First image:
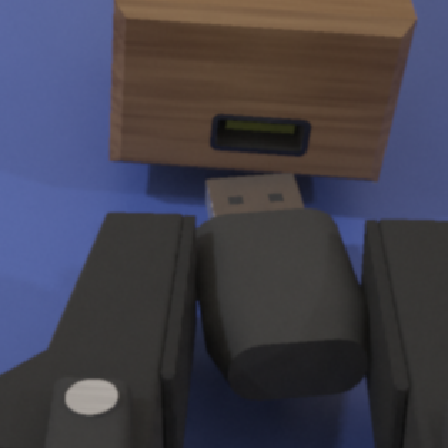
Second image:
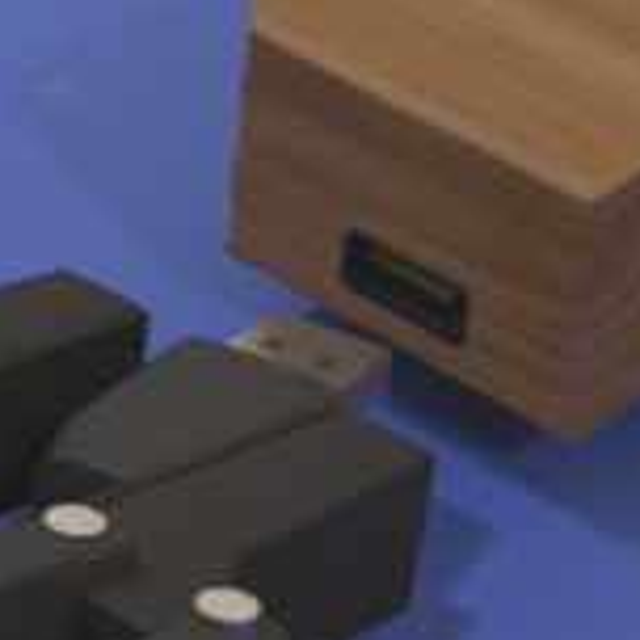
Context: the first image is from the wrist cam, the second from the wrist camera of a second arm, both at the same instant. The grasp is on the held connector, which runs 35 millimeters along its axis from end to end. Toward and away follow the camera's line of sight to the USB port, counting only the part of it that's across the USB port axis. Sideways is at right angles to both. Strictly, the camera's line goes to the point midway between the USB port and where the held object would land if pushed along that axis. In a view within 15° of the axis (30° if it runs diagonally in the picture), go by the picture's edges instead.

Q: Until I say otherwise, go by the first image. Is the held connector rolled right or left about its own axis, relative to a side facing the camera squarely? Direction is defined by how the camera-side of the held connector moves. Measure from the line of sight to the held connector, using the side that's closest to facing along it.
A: Right
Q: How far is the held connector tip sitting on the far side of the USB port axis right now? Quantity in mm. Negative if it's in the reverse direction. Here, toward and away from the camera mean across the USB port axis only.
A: 3.3
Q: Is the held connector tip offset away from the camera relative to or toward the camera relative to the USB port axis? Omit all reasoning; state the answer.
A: Away
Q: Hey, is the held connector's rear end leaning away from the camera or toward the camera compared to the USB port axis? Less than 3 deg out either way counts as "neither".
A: Toward
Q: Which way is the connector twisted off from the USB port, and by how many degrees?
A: Counterclockwise, 6°
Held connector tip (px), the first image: (249, 188)
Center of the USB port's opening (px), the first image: (259, 135)
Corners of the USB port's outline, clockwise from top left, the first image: (218, 118), (305, 125), (300, 151), (215, 145)
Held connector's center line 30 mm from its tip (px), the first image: (289, 339)
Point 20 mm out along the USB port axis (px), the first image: (264, 228)
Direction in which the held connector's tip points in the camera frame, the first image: [-0.04, -0.53, 0.85]
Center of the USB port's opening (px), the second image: (404, 287)
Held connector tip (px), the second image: (332, 350)
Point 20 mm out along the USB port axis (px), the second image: (258, 383)
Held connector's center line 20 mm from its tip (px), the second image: (208, 444)
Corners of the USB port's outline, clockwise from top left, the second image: (352, 236), (463, 295), (456, 339), (347, 279)
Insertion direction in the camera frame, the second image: [0.70, -0.45, 0.56]
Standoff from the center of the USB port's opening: 7.9 mm
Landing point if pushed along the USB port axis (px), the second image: (388, 313)
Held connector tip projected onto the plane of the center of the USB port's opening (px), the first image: (248, 154)
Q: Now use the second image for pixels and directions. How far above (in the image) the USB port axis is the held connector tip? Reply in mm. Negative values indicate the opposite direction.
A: -1.1
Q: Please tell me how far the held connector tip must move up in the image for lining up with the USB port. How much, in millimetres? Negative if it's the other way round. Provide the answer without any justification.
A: 1.1
